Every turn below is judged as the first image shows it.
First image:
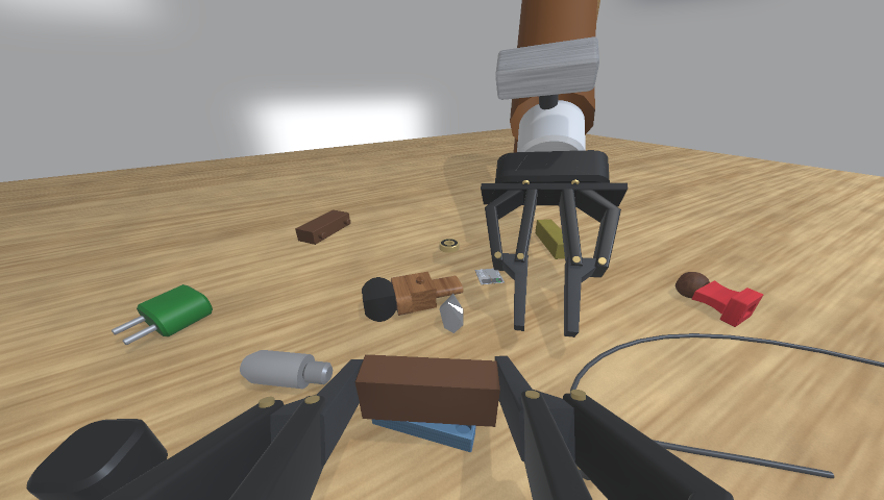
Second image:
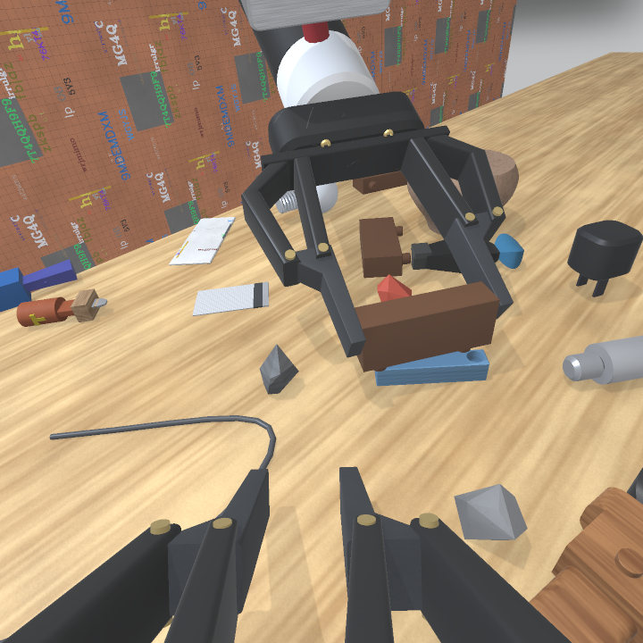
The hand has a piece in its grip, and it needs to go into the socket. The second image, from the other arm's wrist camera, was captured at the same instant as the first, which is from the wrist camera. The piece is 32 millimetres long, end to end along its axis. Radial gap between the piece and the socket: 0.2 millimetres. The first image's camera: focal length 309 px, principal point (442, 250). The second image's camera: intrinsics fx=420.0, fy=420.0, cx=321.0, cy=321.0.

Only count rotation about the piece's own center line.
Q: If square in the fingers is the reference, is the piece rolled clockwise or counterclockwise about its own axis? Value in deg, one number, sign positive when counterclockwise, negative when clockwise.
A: -4.3
